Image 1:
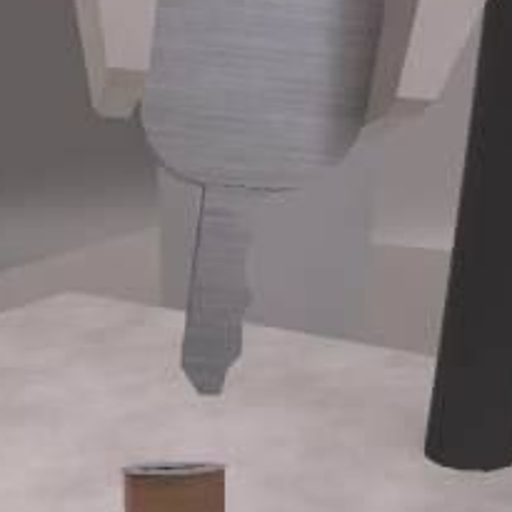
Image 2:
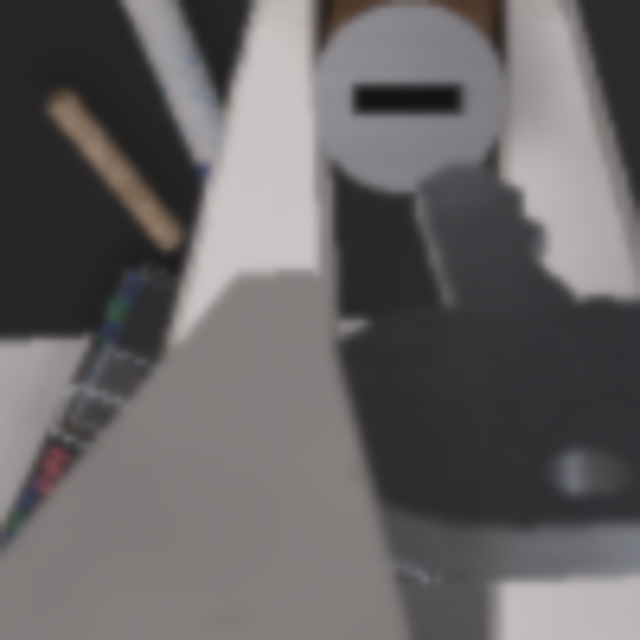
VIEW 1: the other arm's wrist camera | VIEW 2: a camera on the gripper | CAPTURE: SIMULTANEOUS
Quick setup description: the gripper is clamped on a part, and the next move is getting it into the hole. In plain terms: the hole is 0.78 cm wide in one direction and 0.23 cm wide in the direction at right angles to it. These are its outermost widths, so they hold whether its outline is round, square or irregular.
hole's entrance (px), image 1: (172, 468)
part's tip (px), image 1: (208, 395)
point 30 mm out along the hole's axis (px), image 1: (169, 203)
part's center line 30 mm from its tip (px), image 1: (249, 103)
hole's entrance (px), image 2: (407, 99)
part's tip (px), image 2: (466, 175)
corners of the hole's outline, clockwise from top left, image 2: (350, 84), (464, 82), (464, 114), (351, 116)
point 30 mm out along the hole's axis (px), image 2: (401, 239)
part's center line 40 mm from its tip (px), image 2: (583, 485)
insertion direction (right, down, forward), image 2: [0.10, -0.38, 0.92]
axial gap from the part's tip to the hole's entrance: 8.6 mm
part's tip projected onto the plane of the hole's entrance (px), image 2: (464, 139)
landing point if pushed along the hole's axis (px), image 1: (209, 469)
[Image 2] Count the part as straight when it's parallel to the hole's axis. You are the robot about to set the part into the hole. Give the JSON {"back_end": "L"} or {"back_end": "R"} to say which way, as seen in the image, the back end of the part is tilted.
{"back_end": "R"}
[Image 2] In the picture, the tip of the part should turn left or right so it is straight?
right
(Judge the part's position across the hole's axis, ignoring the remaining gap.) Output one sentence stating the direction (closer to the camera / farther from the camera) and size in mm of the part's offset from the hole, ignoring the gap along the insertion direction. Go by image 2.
The part is 2.9 mm farther from the camera.
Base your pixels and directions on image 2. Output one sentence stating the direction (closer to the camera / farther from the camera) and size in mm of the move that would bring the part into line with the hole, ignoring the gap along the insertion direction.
Move it 2.9 mm closer to the camera.
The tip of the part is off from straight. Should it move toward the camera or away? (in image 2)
away
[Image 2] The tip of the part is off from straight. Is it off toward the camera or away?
toward
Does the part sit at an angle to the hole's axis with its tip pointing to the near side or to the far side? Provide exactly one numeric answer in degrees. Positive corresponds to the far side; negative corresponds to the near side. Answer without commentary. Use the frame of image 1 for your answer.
4
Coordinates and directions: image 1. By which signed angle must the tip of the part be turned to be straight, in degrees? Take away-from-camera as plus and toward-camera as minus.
-4°
